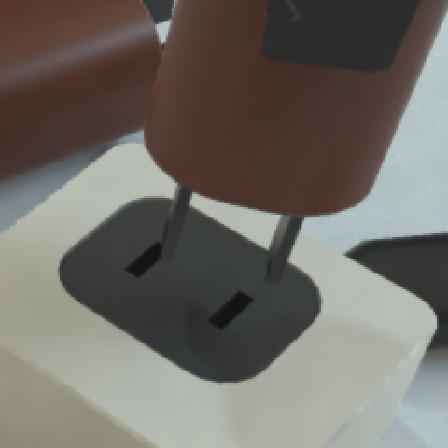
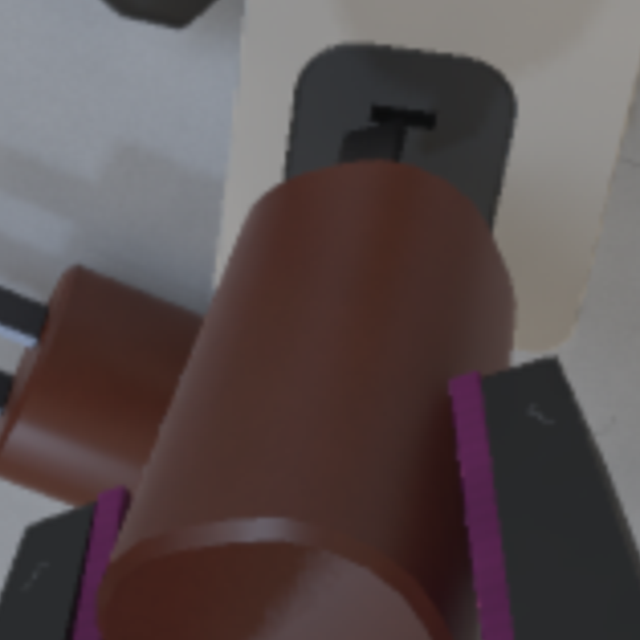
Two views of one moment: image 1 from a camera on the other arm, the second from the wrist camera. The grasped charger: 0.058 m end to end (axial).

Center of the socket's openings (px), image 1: (188, 284)
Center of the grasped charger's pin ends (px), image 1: (219, 257)
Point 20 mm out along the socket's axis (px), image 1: (219, 162)
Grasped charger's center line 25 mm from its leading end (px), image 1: (281, 75)
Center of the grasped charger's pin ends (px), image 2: (399, 180)
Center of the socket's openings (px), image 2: (394, 166)
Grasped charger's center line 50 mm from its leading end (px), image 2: (303, 581)
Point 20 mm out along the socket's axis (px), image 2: (394, 287)
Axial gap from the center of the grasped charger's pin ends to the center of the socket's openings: 7 mm
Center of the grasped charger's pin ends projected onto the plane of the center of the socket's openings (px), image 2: (399, 142)
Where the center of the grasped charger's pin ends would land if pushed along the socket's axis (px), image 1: (209, 297)
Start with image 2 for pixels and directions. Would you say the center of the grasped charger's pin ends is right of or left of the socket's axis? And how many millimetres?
0 mm
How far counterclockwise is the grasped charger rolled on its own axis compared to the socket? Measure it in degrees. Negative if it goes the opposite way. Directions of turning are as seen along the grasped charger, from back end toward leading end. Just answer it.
30
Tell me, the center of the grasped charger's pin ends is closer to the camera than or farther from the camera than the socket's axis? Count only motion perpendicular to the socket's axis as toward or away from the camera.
Closer
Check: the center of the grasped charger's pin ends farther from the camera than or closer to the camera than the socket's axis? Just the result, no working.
Closer
